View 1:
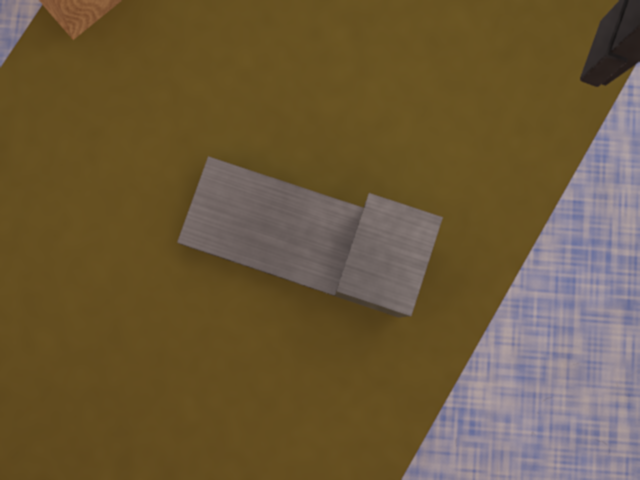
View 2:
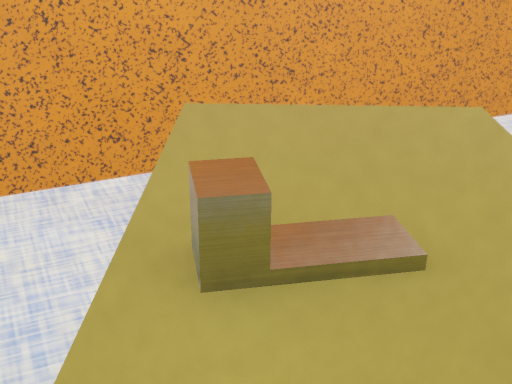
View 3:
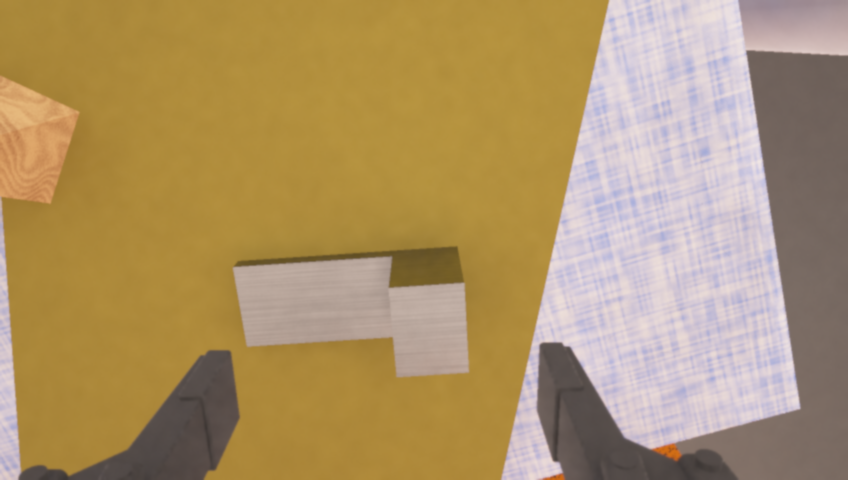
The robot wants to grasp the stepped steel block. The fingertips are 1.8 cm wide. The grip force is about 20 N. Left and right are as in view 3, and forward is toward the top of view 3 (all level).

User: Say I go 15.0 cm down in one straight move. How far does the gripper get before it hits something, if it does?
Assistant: All the way
